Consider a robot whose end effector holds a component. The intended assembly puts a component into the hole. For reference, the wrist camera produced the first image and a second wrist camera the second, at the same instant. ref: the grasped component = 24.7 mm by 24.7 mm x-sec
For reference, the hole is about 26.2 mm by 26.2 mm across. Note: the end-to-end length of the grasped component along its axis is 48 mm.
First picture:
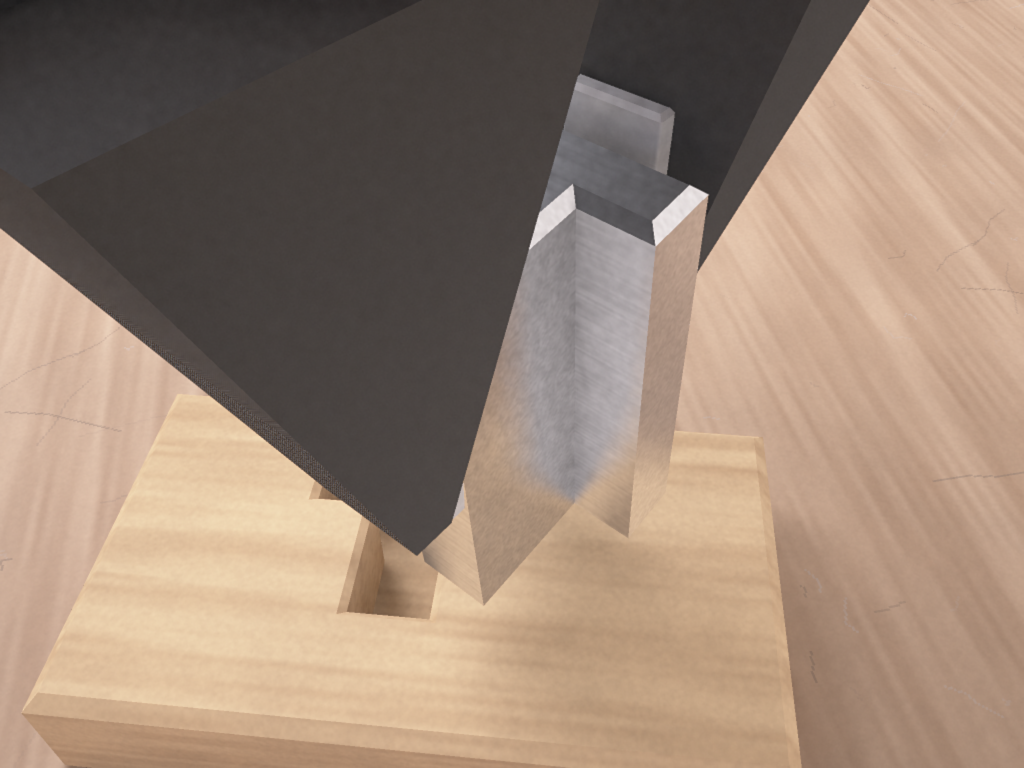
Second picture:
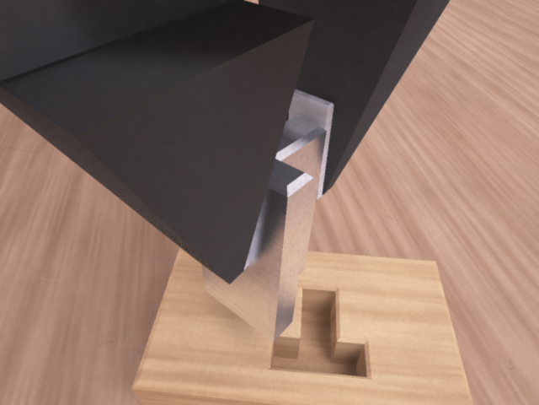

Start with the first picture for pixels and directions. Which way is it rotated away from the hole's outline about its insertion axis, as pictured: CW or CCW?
CW

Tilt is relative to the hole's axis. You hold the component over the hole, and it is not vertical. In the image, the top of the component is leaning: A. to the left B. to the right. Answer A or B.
A

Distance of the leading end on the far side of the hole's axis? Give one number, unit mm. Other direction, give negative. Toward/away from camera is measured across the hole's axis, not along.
-7.4

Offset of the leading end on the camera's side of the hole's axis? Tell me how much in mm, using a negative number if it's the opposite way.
7.4

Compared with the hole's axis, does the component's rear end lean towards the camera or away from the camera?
Towards

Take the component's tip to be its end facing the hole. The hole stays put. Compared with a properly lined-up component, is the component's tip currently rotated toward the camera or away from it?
The tip is rotated 5° away from the camera.
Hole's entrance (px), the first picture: (406, 524)
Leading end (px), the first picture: (522, 514)
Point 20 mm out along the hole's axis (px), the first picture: (392, 425)
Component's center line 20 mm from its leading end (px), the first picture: (514, 414)
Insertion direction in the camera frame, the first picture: [0.00, 0.71, 0.71]
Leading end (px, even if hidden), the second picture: (266, 288)
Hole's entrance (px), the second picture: (318, 326)
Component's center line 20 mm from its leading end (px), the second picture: (269, 238)
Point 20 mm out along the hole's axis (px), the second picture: (326, 287)
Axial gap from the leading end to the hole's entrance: 10.4 mm
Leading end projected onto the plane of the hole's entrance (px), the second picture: (266, 308)
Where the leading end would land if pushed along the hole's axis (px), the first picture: (521, 562)

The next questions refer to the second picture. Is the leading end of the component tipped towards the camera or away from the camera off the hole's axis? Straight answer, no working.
Towards

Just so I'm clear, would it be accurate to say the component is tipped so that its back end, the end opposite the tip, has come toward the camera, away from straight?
No

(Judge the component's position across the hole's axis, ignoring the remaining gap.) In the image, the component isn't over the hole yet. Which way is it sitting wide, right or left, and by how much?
Left, 16.0 mm
